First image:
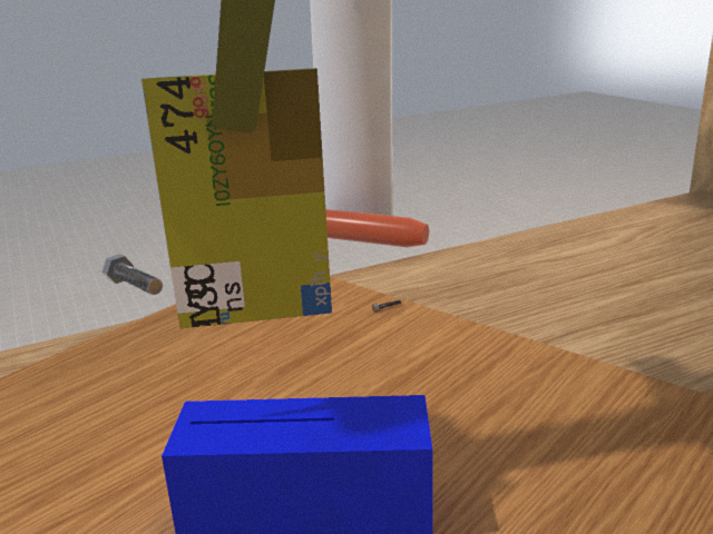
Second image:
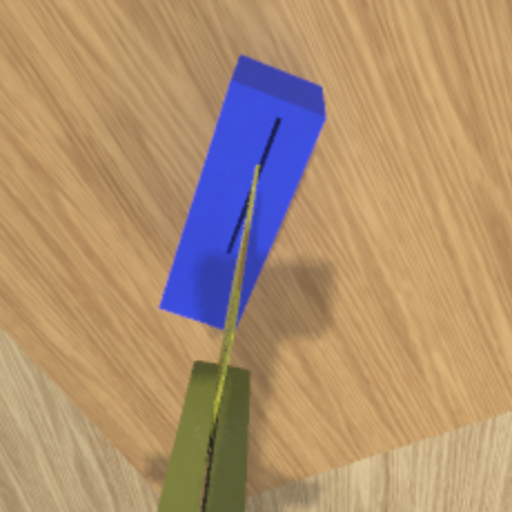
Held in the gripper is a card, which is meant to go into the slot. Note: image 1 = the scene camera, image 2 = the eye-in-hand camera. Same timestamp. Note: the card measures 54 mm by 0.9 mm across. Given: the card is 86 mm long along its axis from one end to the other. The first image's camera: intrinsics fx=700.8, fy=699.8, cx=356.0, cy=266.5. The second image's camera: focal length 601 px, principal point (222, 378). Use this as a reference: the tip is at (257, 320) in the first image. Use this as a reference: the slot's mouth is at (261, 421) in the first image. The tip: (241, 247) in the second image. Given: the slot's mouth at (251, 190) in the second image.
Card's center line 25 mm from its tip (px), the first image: (250, 255)
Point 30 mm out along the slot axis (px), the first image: (254, 352)
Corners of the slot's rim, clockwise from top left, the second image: (276, 118), (281, 120), (230, 253), (226, 251)
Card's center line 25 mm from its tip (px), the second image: (234, 286)
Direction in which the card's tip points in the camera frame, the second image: [0.10, -0.62, 0.78]
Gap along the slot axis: 42.8 mm
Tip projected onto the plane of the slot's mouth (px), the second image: (249, 196)
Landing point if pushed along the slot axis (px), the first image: (267, 421)
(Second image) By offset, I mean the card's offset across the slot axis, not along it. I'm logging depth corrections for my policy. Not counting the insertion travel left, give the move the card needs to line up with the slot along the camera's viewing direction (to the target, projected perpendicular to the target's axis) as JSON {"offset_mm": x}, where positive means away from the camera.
{"offset_mm": -2.2}
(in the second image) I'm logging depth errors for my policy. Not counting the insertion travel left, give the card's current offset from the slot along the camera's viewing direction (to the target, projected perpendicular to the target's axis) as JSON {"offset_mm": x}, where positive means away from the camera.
{"offset_mm": 2.2}
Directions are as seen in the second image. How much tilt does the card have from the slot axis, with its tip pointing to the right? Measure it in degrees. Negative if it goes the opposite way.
0
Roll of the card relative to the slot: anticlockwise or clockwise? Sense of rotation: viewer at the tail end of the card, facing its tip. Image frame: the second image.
Anticlockwise
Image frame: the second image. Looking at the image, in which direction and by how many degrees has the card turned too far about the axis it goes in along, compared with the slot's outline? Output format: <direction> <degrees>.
counterclockwise 9
